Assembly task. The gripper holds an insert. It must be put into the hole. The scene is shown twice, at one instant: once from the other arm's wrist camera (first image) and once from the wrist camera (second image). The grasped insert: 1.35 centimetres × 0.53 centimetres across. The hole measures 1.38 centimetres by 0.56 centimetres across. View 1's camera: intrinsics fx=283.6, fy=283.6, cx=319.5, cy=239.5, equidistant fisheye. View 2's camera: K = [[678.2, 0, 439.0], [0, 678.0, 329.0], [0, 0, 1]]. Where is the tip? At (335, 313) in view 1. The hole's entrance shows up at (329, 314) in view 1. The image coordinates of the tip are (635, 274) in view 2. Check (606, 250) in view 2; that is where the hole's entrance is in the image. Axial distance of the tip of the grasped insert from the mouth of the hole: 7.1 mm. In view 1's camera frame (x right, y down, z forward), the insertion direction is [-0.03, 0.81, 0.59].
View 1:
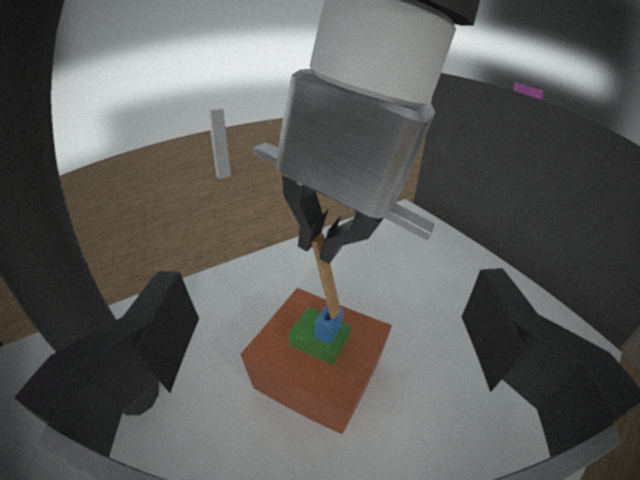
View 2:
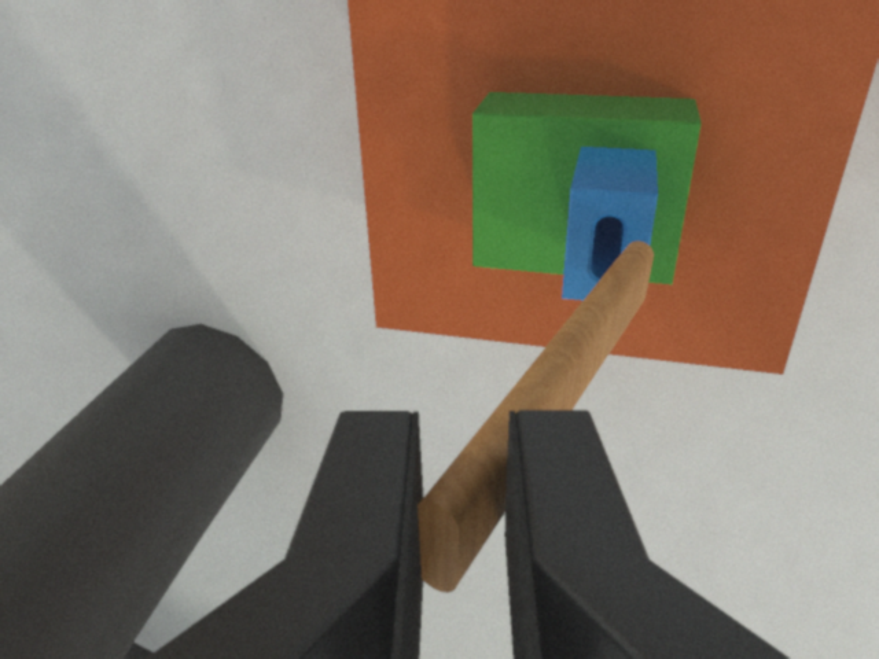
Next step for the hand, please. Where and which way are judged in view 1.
Swing the insert's back end 14 deg to the right and 7 deg nearer to the camera, pivoting on its tip. Roll it 2 deg anticlockwise, as seen from its back end. Shift the insert 5 mm to the left and 3 mm further from the camera. Then push it straight in.

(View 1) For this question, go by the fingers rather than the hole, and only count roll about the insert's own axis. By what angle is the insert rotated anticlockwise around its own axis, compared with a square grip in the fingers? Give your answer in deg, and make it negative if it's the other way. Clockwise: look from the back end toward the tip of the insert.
-3
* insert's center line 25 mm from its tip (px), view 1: (330, 291)
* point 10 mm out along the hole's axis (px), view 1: (330, 307)
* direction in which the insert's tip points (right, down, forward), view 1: [0.20, 0.87, 0.45]
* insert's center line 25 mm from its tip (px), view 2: (591, 334)
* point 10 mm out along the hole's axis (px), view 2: (604, 272)
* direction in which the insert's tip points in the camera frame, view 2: [0.50, -0.45, 0.74]
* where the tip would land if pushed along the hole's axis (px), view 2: (635, 258)
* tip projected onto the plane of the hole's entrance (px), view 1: (334, 318)

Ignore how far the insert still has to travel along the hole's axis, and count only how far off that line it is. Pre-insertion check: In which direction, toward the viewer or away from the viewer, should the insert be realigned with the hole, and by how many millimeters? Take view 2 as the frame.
Toward the viewer, 2 mm
